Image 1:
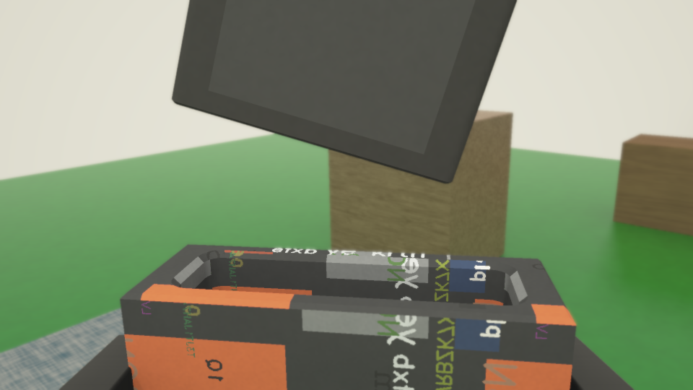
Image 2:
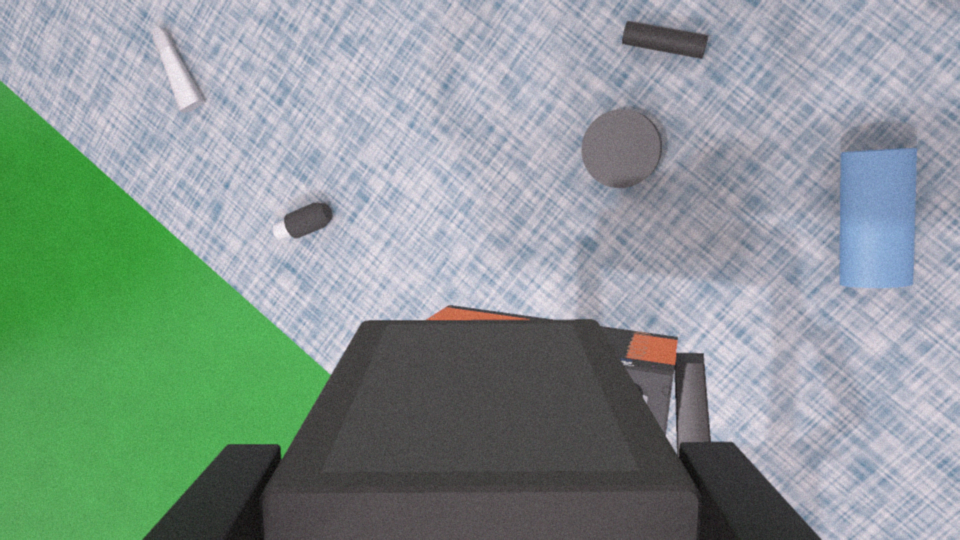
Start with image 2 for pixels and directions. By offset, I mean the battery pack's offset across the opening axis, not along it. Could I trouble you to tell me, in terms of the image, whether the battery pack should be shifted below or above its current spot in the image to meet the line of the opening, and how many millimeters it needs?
Below, 21 mm

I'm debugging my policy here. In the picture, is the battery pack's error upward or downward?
Upward

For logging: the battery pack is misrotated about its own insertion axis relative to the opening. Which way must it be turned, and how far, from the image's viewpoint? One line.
clockwise 4 degrees

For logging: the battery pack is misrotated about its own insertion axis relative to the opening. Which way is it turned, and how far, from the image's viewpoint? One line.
counterclockwise 4 degrees

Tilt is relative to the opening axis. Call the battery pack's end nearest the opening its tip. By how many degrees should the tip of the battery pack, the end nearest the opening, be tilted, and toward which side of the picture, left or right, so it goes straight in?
17° to the right

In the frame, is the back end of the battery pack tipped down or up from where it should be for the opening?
down

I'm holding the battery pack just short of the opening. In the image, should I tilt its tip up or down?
Down

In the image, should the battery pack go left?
No

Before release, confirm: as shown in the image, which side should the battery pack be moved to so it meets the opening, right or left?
Right
